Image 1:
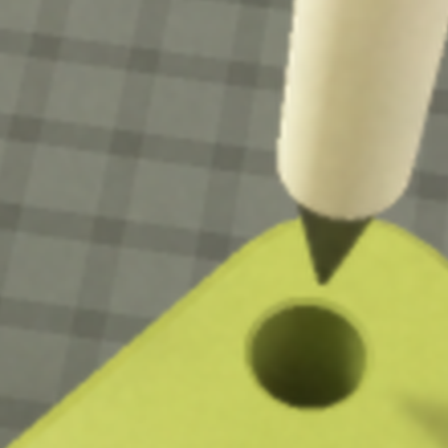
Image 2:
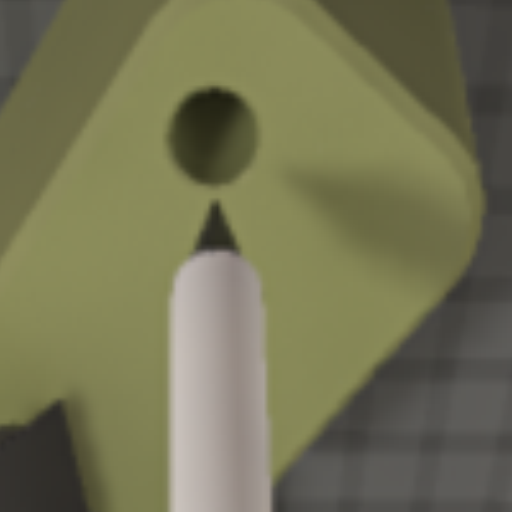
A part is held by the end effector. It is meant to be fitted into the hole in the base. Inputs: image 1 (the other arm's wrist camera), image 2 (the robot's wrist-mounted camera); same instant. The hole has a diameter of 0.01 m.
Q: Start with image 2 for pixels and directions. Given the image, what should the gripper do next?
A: It's lined up and straight, so push it straight in.
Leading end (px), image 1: [322, 280]
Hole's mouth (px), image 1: [309, 353]
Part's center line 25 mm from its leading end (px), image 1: [357, 89]
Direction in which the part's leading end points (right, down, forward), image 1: [-0.02, 0.43, 0.90]
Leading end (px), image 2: [215, 204]
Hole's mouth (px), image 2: [214, 141]
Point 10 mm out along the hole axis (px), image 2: [215, 190]
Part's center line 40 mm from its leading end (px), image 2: [220, 441]
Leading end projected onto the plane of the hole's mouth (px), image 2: [214, 141]
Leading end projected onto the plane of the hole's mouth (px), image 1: [309, 353]
